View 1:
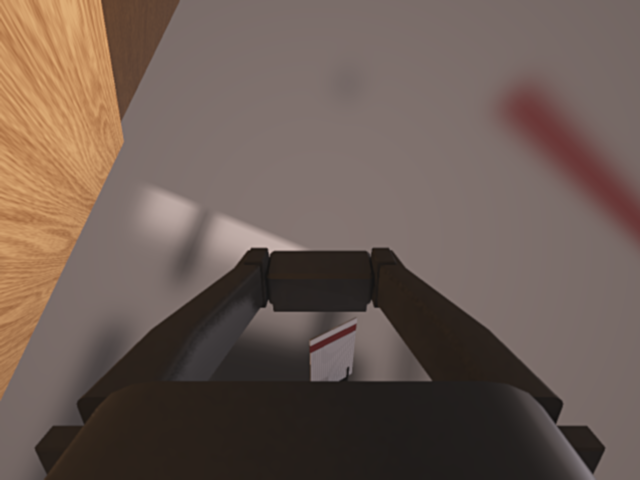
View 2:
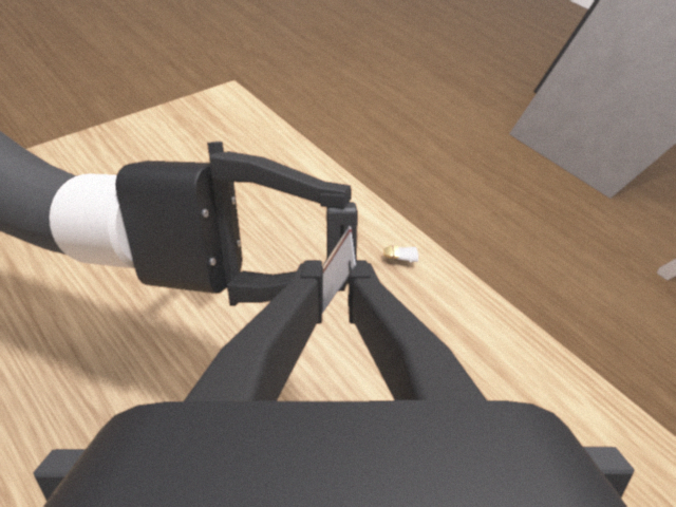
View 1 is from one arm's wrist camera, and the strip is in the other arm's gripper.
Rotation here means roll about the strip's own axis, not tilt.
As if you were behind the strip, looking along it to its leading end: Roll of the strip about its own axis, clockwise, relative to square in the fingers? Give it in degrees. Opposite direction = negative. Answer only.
31
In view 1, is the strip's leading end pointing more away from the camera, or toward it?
toward
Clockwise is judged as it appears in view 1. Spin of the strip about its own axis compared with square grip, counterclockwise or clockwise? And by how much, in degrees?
counterclockwise, 31°
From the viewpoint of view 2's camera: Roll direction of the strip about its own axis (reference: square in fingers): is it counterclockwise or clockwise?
clockwise
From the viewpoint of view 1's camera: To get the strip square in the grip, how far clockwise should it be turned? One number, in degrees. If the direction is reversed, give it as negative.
31
